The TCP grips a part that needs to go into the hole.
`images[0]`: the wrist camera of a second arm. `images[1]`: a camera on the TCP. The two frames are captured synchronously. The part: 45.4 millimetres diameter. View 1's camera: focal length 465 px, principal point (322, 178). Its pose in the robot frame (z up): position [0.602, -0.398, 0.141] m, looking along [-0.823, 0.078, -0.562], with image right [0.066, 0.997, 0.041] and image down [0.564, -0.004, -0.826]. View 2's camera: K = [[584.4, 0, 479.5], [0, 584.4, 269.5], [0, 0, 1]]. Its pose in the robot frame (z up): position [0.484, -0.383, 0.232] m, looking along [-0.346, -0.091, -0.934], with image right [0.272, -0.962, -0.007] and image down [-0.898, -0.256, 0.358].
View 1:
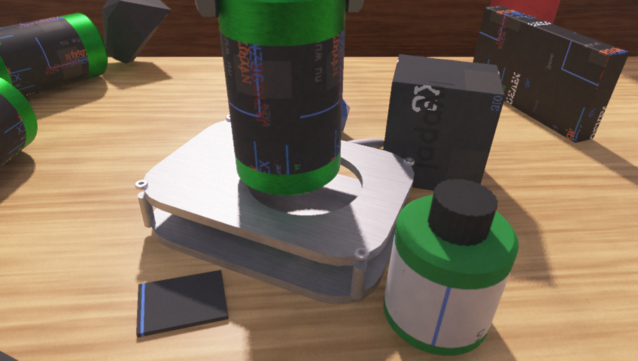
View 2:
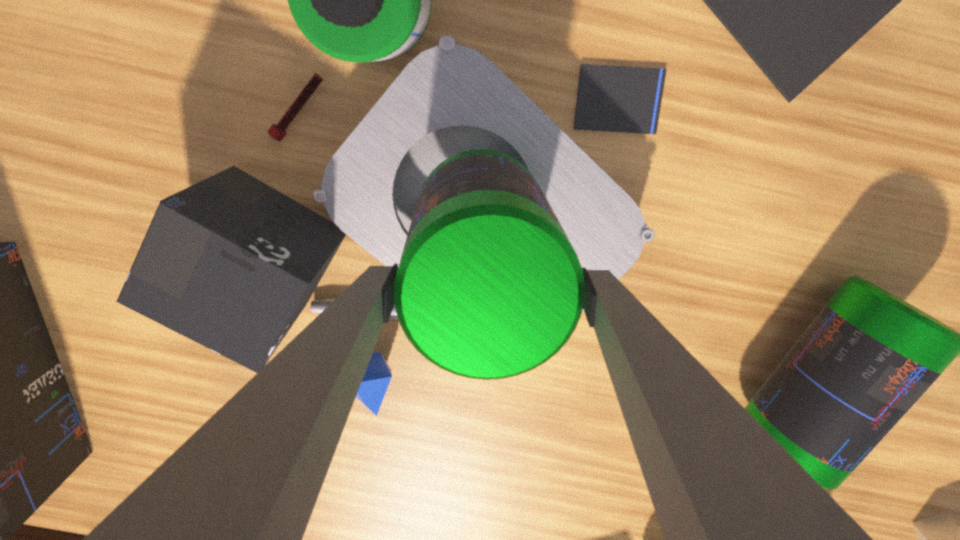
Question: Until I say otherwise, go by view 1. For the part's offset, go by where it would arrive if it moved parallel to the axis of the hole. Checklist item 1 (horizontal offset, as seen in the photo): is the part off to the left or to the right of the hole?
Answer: Left
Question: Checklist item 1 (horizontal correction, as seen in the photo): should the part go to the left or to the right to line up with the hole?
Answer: Right
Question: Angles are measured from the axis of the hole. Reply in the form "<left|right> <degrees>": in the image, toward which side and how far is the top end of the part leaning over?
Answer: left 2.0
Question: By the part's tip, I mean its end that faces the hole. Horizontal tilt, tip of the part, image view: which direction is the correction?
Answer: Left
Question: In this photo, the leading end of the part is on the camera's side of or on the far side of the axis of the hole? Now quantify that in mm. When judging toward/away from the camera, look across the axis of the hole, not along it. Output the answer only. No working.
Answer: far side, 2 mm
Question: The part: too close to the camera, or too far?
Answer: Too far
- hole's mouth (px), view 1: (305, 178)
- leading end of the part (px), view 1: (288, 167)
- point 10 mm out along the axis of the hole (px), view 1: (305, 159)
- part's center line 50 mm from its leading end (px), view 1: (283, 57)
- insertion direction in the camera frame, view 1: [-0.04, 0.83, 0.56]
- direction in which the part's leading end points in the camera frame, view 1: [-0.01, 0.82, 0.57]
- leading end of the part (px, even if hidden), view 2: (480, 212)
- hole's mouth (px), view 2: (462, 197)
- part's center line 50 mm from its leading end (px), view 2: (485, 259)
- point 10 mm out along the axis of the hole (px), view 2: (461, 204)
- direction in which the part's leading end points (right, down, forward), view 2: [-0.03, -0.36, 0.93]
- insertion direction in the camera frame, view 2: [0.01, -0.36, 0.93]
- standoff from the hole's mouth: 4 mm
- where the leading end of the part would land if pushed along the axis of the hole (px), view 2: (480, 208)
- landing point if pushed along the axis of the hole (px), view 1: (288, 175)
